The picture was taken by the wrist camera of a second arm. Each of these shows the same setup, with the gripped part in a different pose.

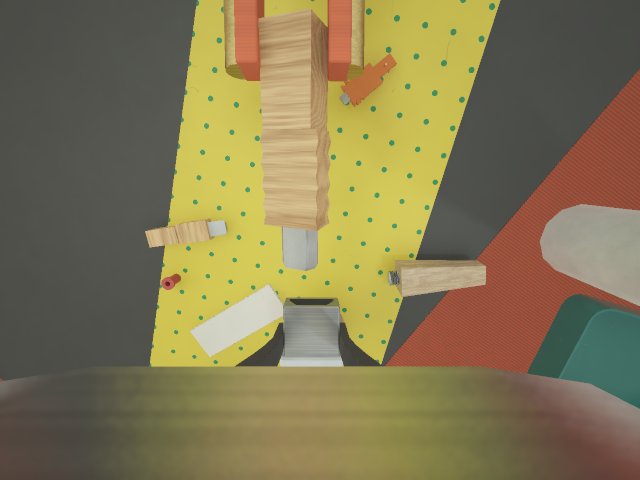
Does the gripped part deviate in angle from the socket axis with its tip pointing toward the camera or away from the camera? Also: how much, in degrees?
away, 7°
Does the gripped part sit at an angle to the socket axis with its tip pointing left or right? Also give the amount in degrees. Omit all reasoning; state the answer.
0°
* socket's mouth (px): [311, 301]
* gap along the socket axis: 0.011 m

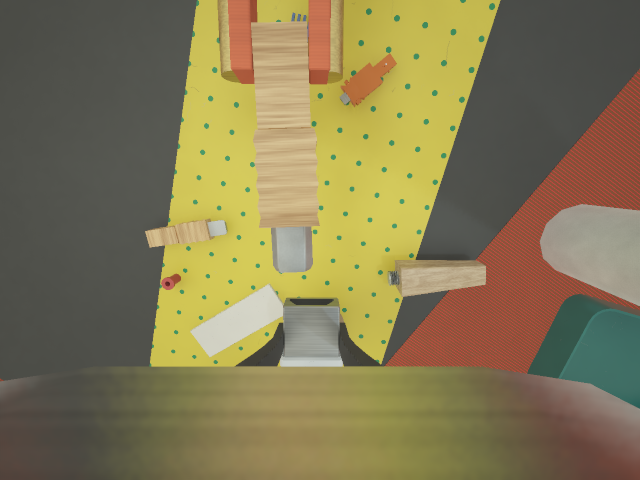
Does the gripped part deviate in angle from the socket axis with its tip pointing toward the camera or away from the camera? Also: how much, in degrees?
0°
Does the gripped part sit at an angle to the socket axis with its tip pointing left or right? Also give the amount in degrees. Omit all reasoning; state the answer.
right, 2°
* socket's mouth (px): [311, 301]
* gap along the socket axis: 0.010 m

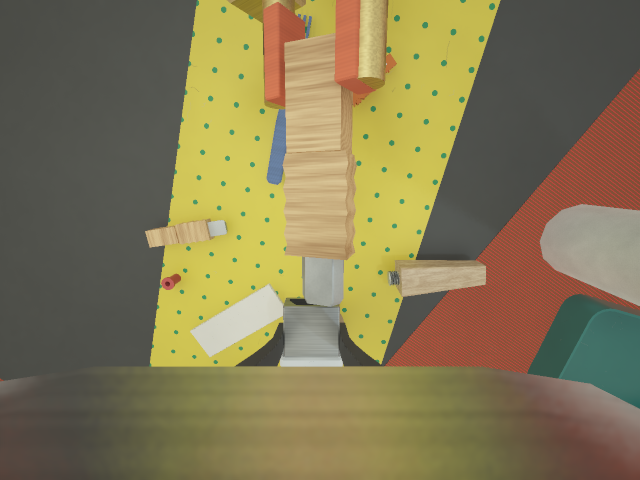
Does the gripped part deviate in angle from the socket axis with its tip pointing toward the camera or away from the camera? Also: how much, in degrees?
0°
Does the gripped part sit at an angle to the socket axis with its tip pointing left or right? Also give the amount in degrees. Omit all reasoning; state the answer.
0°
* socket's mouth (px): [311, 301]
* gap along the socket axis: 0.001 m

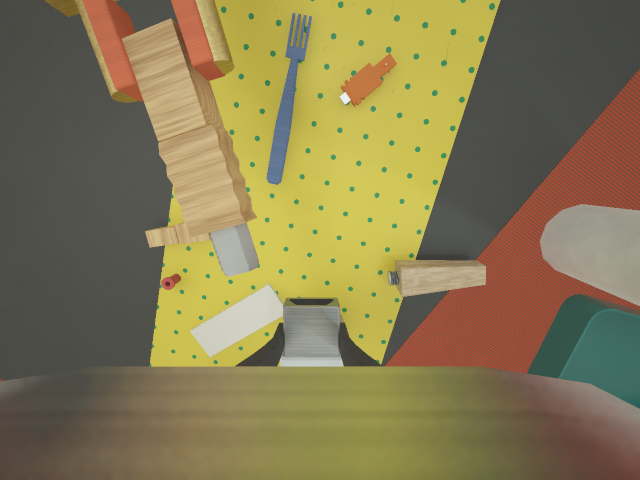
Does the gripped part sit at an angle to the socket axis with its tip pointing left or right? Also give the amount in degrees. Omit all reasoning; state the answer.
right, 16°
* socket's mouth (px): [311, 301]
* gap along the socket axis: 0.010 m

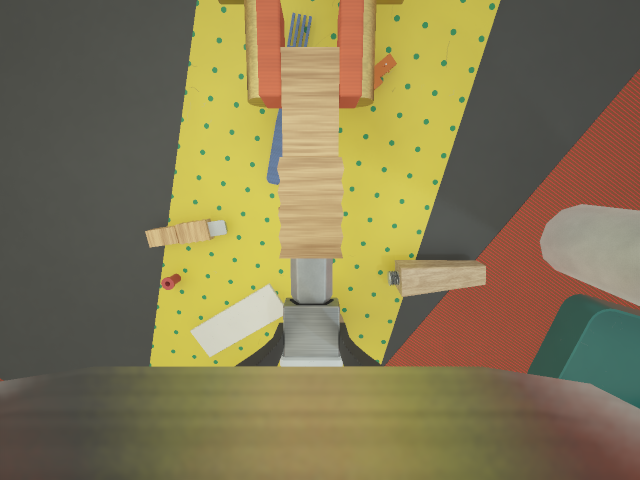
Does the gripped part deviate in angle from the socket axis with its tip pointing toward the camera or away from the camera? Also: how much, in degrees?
0°
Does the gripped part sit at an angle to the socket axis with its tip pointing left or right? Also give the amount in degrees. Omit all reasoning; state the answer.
0°
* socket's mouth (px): [311, 301]
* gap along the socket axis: 0.000 m

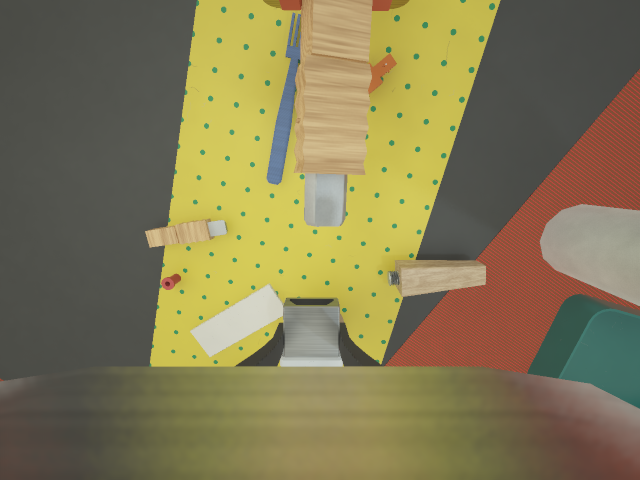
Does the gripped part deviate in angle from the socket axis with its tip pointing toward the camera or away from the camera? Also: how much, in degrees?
away, 3°
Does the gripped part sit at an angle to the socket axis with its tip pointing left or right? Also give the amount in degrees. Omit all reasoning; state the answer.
left, 2°
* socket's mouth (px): [311, 301]
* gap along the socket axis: 0.029 m

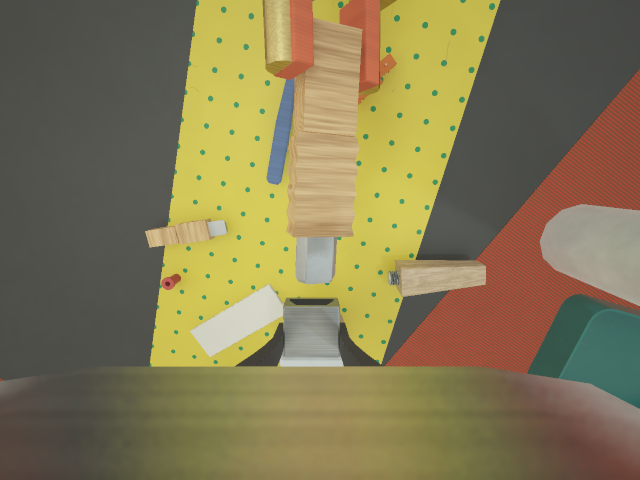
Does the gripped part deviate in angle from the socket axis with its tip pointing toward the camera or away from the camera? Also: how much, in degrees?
0°
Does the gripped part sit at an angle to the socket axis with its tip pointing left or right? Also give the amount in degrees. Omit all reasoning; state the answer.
left, 2°
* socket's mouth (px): [311, 301]
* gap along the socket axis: 0.008 m

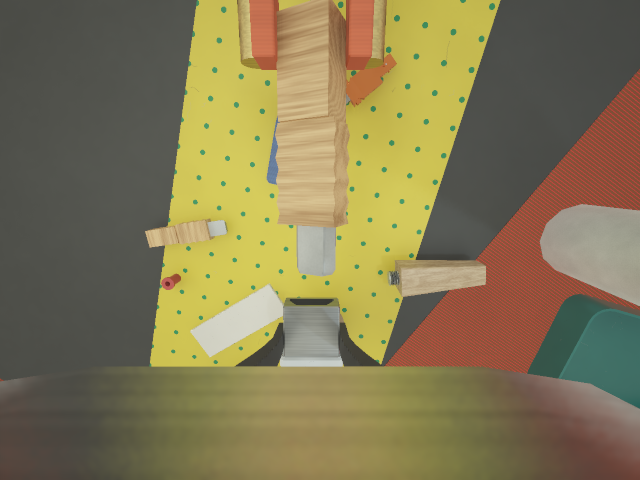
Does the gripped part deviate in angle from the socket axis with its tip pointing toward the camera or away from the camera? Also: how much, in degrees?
0°
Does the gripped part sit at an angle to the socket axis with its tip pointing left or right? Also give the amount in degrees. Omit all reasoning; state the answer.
0°
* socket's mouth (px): [311, 301]
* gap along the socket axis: 0.012 m
